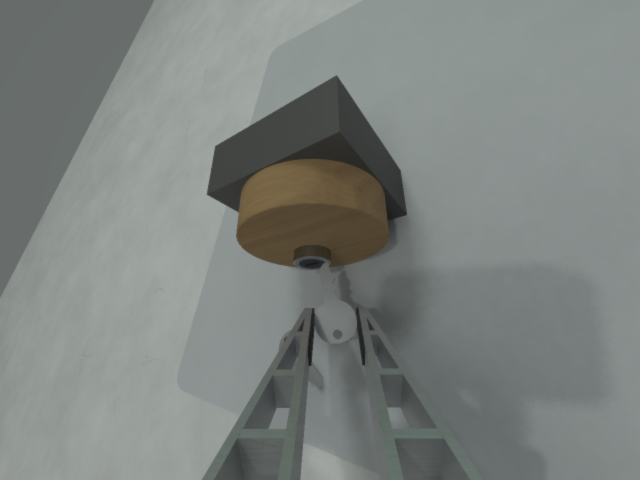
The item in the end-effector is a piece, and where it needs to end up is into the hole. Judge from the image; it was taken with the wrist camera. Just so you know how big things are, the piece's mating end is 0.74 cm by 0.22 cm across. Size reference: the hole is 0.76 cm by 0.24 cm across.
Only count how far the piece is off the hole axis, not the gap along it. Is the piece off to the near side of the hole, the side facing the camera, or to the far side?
near
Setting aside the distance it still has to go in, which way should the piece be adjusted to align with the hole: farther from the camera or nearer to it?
Farther
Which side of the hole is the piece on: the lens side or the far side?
the lens side
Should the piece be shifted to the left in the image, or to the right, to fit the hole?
It should be shifted to the left.
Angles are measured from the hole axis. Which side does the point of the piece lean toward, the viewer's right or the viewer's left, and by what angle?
The viewer's left, 8.2°
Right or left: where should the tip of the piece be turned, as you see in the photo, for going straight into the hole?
right
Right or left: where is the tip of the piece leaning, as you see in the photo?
left
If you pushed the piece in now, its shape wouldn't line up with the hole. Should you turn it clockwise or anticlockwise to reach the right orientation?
Turn it anticlockwise.
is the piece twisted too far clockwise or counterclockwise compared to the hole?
clockwise
